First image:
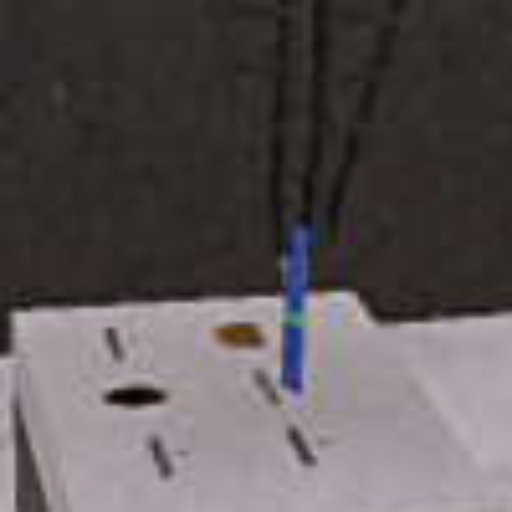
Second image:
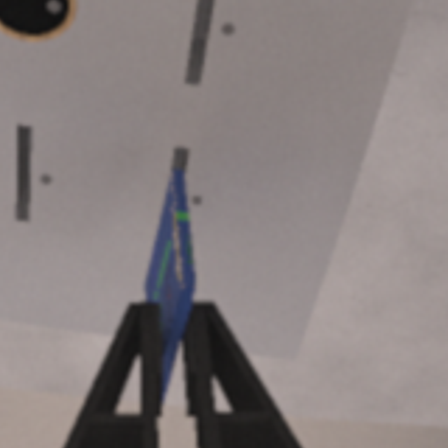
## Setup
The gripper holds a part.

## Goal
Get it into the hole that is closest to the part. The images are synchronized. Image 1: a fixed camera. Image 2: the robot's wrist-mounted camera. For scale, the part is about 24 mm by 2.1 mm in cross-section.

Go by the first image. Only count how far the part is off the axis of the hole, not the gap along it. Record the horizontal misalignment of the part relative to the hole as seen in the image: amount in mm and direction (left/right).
1.8 mm left
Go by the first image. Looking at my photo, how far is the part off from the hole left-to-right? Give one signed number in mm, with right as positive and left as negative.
-1.8 mm
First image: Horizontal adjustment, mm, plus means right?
1.8 mm
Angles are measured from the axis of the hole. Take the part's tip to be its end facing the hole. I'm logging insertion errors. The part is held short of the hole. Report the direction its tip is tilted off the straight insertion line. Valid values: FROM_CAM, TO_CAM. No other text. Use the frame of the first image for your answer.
TO_CAM
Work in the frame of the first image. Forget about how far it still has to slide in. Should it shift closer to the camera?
Yes
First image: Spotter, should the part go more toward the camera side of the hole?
Yes
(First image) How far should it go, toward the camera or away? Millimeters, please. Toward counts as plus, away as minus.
+2.7 mm
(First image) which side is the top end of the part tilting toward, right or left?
right
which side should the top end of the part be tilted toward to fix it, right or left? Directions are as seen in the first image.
left
